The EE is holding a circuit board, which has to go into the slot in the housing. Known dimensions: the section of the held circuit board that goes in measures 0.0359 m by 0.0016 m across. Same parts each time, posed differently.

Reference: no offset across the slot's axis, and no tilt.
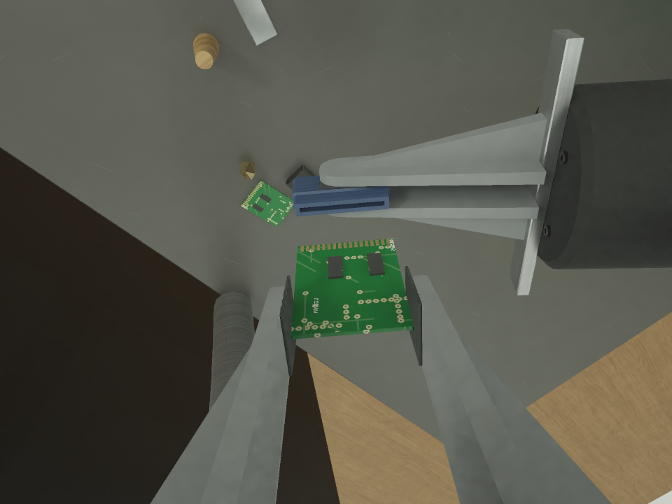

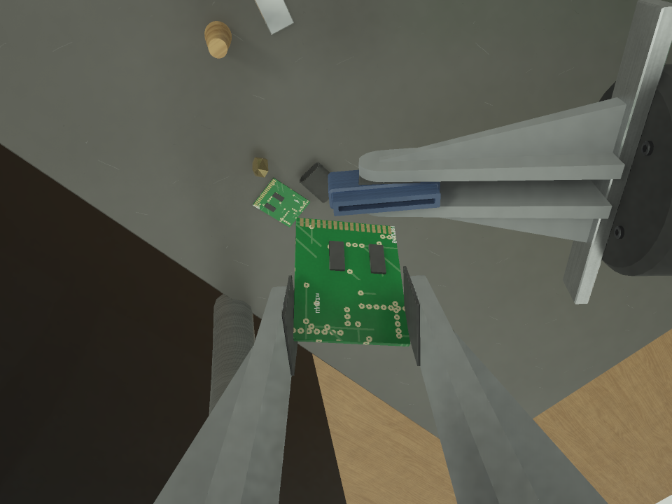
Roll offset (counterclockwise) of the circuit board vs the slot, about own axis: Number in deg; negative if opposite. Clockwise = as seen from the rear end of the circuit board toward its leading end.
-14
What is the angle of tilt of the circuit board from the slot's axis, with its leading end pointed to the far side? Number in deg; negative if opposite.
-19
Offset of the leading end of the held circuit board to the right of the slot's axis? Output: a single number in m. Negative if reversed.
-0.0159
